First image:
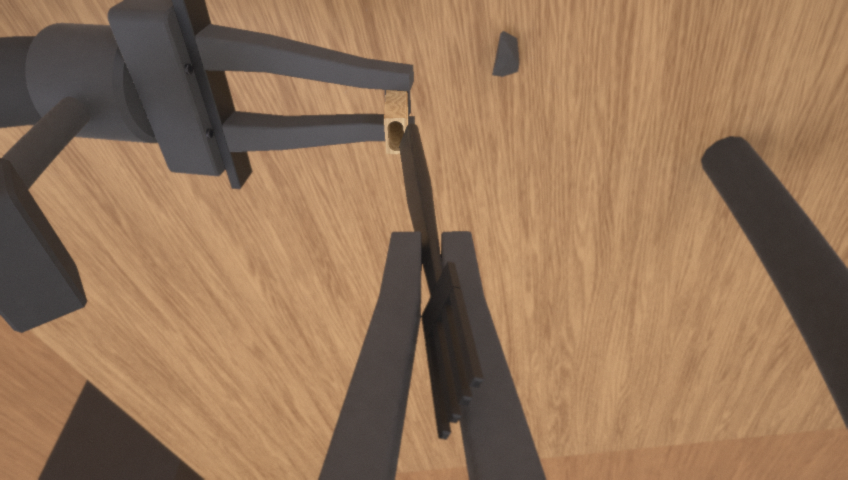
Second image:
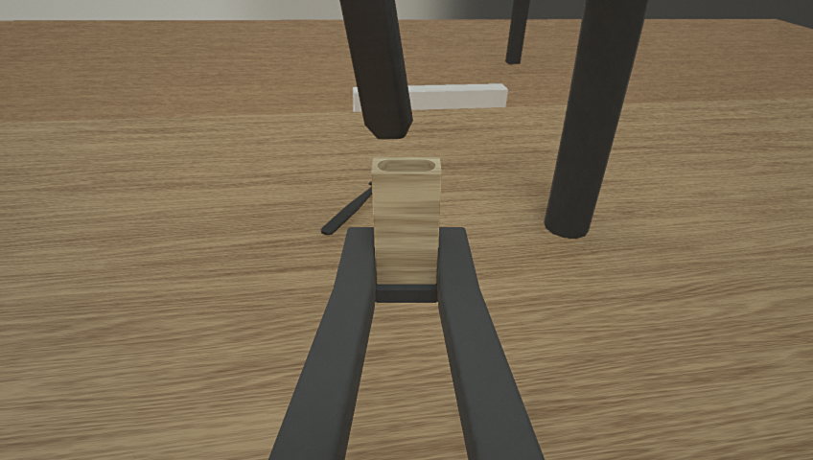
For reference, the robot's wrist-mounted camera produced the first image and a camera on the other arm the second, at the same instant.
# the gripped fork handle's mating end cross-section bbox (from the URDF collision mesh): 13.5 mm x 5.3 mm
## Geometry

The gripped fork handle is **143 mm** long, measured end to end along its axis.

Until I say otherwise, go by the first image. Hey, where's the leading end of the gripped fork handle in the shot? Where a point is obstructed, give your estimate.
[408, 134]
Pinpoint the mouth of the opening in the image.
[396, 136]
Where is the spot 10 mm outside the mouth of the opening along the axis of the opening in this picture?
[395, 148]
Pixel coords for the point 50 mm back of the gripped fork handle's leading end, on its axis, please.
[418, 189]
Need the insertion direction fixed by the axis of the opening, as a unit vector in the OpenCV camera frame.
[-0.02, -0.67, 0.74]
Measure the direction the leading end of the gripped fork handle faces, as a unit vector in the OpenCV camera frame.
[-0.10, -0.55, 0.83]
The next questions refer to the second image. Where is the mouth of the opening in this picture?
[406, 165]
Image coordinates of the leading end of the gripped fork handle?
[391, 137]
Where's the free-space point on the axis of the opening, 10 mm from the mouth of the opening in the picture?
[406, 128]
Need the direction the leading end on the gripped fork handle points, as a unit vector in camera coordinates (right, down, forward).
[0.15, 0.86, 0.49]
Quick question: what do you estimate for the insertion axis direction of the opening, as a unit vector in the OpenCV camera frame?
[0.00, 0.83, 0.56]
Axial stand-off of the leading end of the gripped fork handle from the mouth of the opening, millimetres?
5 mm
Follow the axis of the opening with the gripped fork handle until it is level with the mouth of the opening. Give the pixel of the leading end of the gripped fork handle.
[391, 156]
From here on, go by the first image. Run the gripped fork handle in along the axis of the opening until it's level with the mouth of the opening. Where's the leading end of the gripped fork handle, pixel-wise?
[408, 128]
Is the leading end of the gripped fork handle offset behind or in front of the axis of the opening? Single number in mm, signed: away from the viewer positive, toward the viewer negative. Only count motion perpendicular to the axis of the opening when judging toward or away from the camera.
-4
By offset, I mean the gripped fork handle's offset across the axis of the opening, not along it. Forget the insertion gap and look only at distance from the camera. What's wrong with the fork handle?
Too close to the camera.
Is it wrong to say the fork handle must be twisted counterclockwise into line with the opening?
No
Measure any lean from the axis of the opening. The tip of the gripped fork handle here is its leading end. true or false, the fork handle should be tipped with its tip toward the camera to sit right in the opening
true
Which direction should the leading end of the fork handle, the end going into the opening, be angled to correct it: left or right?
right
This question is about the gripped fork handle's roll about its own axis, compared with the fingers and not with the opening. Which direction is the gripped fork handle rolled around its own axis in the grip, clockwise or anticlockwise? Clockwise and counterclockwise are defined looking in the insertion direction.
Clockwise
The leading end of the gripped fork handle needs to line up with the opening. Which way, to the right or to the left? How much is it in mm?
Left, 5 mm
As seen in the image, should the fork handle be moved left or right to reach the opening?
Left
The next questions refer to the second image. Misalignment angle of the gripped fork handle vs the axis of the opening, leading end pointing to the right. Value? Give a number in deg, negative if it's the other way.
9
